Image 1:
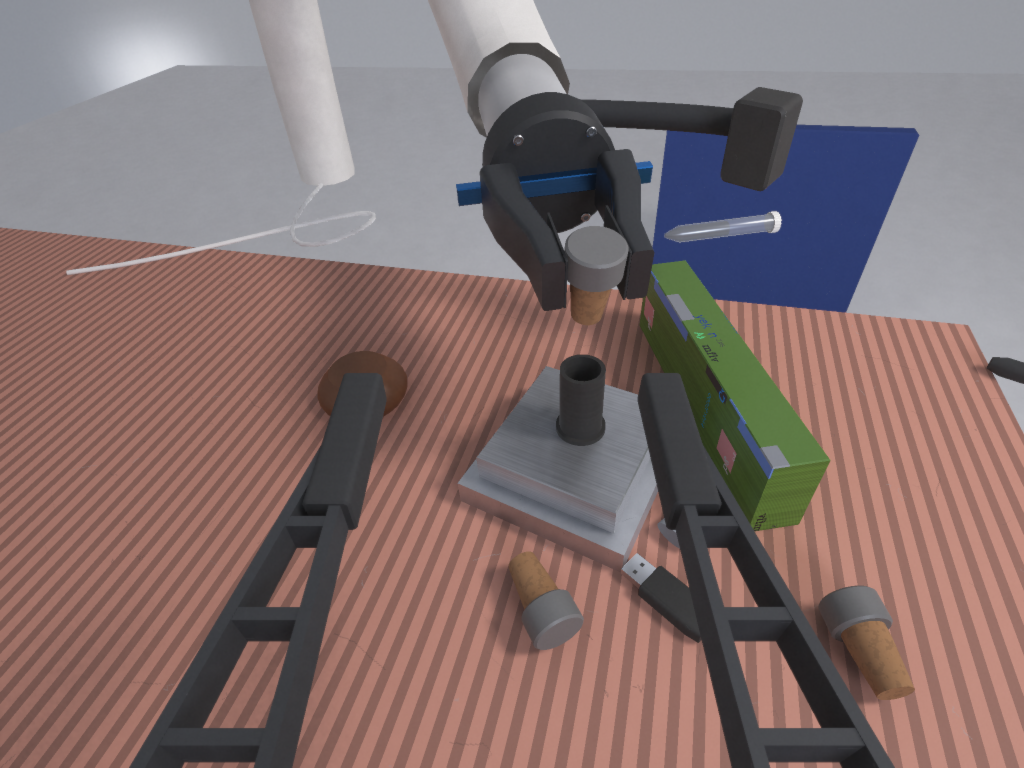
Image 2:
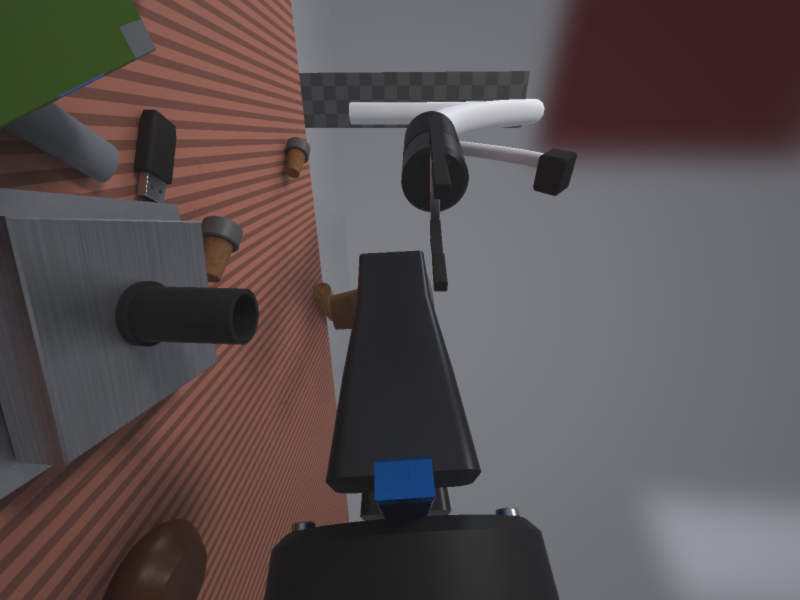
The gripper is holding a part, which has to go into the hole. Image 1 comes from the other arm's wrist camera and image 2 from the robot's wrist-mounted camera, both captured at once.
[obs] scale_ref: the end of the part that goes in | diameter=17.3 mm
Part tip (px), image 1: (586, 313)
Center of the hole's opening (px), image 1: (582, 368)
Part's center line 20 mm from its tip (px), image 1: (591, 279)
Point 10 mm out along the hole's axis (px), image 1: (583, 352)
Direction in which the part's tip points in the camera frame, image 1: [0.00, 0.58, 0.81]
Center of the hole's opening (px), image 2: (245, 316)
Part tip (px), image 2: (333, 312)
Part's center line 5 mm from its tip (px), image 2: (346, 310)
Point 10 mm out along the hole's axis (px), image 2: (270, 317)
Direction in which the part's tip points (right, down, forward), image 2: [-0.99, 0.15, -0.07]
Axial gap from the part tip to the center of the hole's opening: 34.4 mm
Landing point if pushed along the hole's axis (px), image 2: (248, 310)
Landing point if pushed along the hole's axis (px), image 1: (584, 373)

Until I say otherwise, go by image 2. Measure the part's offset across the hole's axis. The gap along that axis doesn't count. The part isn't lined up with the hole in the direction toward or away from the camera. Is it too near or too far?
Too far

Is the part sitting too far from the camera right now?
Yes

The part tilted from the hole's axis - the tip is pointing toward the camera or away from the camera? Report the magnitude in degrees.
6° toward

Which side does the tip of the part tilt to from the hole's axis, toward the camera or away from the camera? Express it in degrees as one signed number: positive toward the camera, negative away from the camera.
6

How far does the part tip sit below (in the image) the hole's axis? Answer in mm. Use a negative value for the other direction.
-2.4

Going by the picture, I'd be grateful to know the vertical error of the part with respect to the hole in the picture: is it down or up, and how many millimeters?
Up, 2.4 mm

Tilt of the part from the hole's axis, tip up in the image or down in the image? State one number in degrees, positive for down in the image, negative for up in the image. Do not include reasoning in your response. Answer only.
11

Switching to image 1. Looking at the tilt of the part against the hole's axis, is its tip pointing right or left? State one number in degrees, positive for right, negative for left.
-4

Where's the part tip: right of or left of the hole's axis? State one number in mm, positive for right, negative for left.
0.7

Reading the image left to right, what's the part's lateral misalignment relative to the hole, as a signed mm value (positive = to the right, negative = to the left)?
+0.7 mm

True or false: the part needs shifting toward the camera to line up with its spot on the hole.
False
